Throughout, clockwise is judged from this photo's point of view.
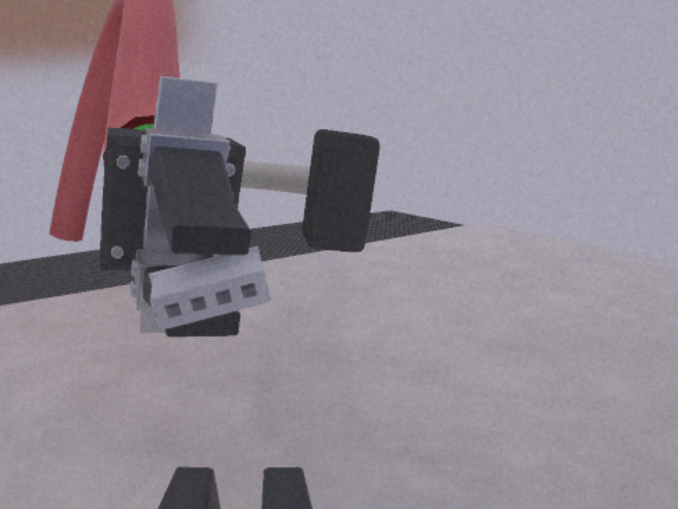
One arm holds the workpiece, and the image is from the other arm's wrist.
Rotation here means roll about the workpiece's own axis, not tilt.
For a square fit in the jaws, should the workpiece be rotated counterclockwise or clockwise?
clockwise
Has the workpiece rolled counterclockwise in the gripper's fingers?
yes
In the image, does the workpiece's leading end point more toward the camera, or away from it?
toward
